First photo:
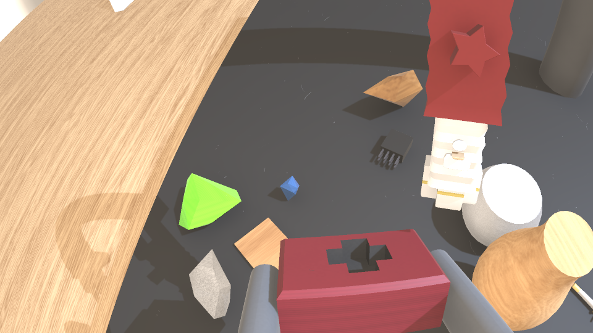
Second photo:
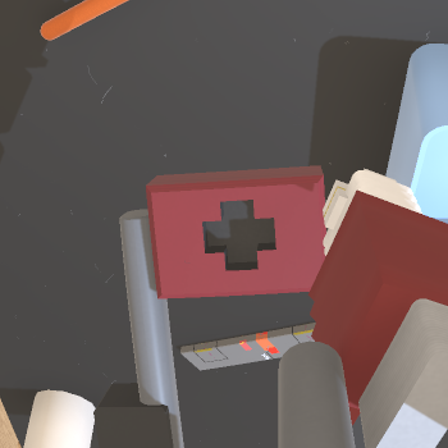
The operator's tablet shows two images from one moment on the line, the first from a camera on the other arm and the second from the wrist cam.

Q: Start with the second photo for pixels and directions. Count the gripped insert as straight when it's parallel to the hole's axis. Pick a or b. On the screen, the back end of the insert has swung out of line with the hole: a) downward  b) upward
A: a

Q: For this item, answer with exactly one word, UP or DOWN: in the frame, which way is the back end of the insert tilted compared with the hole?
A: DOWN

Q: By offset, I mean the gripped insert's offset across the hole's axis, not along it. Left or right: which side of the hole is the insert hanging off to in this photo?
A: right

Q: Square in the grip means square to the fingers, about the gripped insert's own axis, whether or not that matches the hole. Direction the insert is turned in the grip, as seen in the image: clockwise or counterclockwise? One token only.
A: clockwise

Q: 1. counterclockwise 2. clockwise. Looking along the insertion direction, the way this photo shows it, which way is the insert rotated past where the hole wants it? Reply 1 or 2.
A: 2

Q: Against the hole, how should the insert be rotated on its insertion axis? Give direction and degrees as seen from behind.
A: Anticlockwise 25°

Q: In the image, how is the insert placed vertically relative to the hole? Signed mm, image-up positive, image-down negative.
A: +9.1 mm

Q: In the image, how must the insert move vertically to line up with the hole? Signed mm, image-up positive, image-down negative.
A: -9.1 mm

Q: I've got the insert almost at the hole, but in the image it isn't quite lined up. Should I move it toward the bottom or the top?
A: bottom
